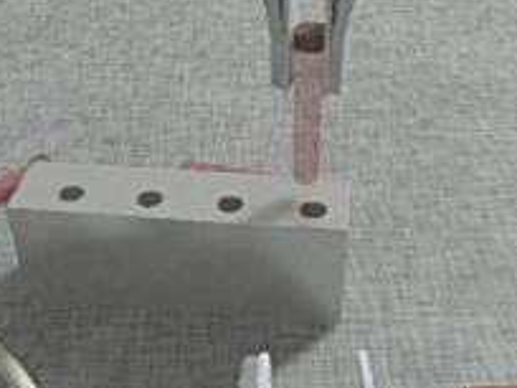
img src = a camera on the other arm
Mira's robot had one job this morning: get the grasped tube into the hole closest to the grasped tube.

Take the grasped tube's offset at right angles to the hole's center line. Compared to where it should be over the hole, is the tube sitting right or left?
left
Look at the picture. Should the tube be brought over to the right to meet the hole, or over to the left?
right
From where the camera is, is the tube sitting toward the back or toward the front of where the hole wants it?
back
